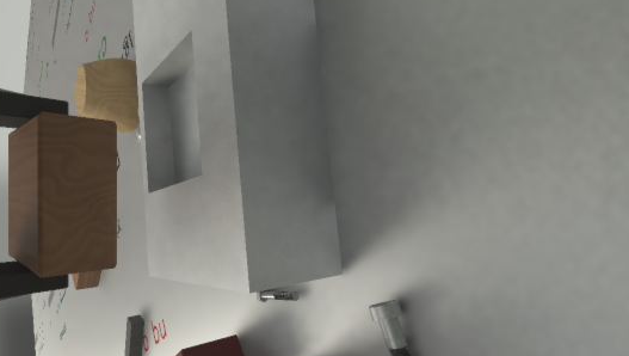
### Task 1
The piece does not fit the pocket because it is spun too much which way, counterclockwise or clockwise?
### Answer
clockwise

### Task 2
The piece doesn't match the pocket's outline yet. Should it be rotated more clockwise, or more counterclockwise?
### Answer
It should be rotated more counterclockwise.

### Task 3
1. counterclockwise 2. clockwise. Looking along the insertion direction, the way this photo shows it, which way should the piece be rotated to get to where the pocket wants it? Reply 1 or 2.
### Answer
1

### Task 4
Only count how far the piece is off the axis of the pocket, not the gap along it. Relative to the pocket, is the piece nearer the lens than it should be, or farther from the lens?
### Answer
Farther

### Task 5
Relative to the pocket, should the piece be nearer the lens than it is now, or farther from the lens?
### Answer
Nearer

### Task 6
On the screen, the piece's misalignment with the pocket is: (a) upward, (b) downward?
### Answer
(b) downward

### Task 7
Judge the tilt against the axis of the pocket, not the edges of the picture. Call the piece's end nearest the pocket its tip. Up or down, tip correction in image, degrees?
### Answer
Up 2°

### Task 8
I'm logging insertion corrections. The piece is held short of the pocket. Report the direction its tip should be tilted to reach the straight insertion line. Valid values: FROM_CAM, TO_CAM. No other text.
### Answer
TO_CAM

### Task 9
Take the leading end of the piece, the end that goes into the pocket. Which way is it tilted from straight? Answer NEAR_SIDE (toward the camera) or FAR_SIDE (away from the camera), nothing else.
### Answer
FAR_SIDE

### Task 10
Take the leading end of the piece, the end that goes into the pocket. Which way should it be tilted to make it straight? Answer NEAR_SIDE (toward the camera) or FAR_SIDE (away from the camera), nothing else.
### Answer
NEAR_SIDE
